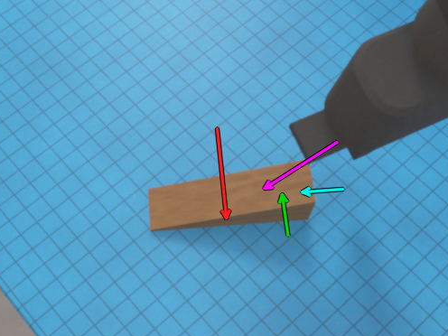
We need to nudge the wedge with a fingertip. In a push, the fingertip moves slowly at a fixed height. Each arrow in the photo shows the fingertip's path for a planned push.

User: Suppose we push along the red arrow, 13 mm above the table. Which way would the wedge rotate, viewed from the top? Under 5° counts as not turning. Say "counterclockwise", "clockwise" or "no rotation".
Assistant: counterclockwise
